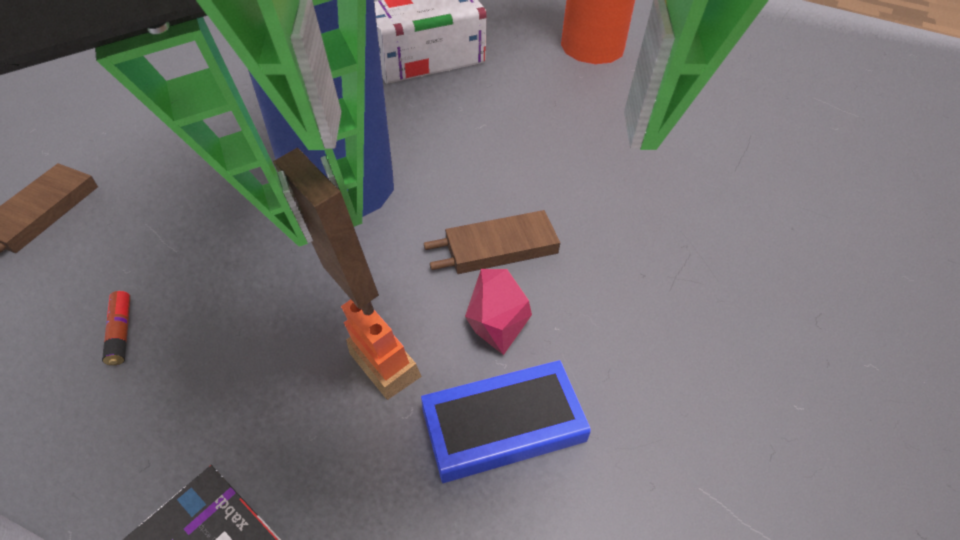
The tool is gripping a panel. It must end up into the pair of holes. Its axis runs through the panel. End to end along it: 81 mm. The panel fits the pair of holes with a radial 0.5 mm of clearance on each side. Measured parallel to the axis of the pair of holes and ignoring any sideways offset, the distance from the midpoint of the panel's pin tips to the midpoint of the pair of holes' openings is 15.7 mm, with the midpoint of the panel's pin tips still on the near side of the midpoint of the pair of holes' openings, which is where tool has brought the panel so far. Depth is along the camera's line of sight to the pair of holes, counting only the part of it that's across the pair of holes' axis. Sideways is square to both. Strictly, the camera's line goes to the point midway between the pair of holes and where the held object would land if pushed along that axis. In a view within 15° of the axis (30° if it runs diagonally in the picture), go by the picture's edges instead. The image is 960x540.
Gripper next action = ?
It's lined up and straight, so guide it straight in.
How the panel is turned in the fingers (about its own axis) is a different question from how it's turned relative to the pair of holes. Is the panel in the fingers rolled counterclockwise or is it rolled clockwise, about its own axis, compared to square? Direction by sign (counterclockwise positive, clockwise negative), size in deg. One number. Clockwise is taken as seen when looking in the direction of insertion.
+17
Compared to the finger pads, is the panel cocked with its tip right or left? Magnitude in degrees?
0°
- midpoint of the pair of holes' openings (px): [365, 317]
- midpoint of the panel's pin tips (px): [358, 299]
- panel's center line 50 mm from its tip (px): [329, 231]
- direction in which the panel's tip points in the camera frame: [0.06, 0.58, 0.82]
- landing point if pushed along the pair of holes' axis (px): [366, 317]
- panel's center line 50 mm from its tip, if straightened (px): [329, 231]
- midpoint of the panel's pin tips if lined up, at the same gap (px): [358, 300]
